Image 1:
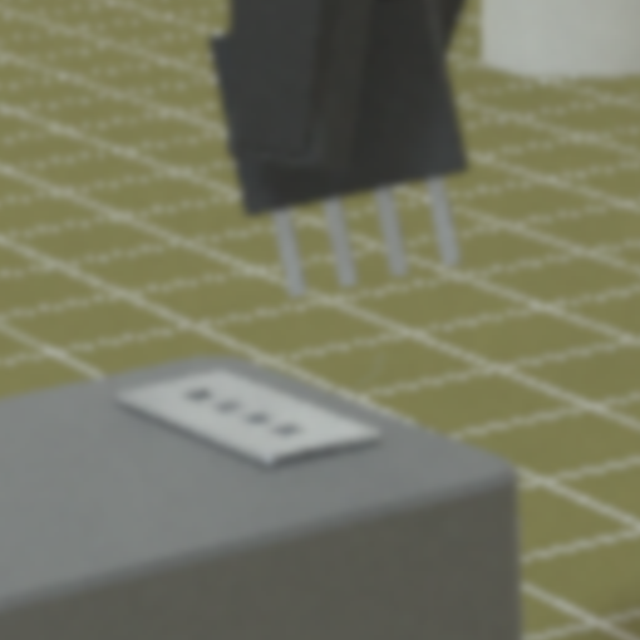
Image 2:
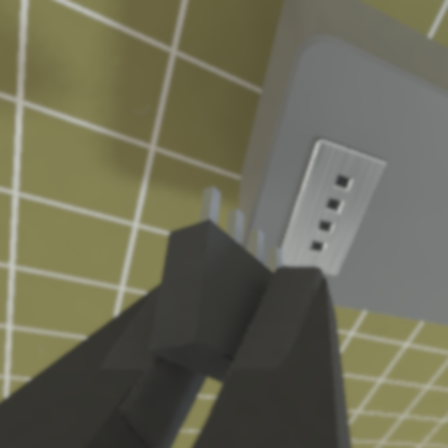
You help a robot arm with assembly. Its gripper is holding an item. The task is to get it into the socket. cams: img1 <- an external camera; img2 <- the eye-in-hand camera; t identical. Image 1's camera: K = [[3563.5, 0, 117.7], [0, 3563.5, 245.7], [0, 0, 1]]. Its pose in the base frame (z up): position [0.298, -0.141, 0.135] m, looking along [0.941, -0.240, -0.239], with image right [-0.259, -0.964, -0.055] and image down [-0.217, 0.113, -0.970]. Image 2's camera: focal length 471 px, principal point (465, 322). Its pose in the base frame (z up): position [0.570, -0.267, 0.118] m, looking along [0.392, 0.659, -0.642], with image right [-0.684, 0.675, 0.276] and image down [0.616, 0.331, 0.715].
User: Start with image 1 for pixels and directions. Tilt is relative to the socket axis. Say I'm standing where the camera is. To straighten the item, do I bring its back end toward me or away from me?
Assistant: Toward
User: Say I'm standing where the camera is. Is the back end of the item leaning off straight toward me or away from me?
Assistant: Away
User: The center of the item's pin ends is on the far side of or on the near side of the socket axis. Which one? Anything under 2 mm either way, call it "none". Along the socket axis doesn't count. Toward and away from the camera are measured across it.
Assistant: far side
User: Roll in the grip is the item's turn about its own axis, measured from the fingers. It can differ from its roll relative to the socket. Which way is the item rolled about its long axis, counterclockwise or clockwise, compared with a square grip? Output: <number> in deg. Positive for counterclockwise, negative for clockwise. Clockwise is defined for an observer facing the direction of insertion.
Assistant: 15
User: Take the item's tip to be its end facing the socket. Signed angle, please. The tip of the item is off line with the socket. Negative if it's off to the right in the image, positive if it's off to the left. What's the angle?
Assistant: -9°
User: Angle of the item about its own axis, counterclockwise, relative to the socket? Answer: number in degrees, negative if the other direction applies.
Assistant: 47
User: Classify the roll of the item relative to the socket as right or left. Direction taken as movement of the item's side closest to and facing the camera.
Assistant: right
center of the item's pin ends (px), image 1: (375, 279)
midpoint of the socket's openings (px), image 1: (244, 412)
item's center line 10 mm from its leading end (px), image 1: (354, 178)
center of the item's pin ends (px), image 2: (246, 222)
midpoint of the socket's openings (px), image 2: (329, 216)
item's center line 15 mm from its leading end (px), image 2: (240, 304)
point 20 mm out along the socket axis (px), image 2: (340, 286)
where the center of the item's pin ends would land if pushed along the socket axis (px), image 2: (248, 187)
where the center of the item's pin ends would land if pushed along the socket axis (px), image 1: (379, 386)
